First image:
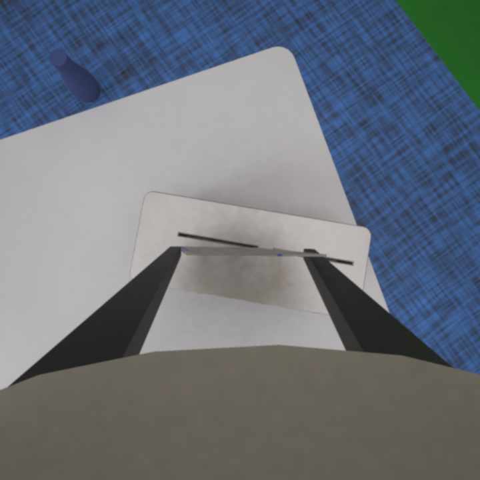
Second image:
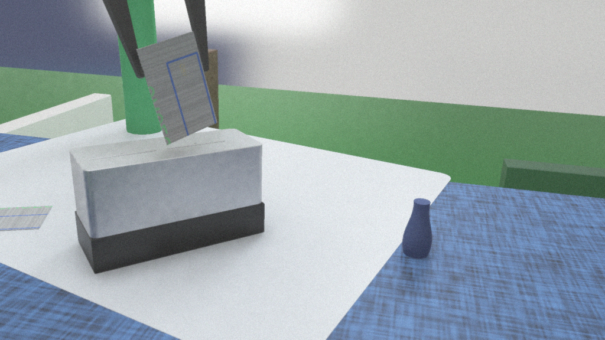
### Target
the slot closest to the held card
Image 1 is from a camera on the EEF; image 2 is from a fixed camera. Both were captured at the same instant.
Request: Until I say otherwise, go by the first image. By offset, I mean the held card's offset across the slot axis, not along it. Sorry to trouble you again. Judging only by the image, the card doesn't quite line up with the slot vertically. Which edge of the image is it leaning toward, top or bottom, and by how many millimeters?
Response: Bottom, 4.8 mm

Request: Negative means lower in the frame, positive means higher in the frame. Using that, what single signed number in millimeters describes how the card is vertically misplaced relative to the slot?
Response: -4.8 mm

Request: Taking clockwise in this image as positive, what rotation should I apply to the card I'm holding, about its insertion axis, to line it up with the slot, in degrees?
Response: +9°

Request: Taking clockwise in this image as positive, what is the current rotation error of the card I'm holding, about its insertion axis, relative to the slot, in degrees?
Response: -9°

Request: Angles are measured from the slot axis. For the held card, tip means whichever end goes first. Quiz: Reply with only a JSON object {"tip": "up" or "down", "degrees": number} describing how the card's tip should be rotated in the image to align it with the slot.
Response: {"tip": "down", "degrees": 3}

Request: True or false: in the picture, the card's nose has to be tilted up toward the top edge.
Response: False

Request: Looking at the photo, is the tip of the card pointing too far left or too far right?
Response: It's pointing too far left.

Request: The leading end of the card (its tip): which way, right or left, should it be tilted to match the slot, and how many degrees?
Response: Right, 14°
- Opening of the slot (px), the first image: [218, 240]
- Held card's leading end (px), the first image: [219, 247]
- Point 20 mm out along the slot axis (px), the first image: [216, 239]
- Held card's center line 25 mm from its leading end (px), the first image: [227, 249]
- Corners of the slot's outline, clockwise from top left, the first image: [179, 232], [257, 246], [257, 248], [179, 235]
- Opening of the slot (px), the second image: [197, 144]
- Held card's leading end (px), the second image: [192, 133]
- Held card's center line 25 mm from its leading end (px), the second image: [185, 107]
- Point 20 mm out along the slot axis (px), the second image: [196, 123]
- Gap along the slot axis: 9.7 mm
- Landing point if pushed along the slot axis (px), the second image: [193, 143]
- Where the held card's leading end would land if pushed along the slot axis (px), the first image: [220, 247]

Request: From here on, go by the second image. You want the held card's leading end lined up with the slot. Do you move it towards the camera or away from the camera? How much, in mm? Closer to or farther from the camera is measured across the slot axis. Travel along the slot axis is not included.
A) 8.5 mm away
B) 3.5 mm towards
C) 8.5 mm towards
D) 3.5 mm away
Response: B

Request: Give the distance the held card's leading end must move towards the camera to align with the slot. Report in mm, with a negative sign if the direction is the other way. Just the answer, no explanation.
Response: +3.5

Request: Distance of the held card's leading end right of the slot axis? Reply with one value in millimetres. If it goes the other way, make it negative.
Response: -3.5
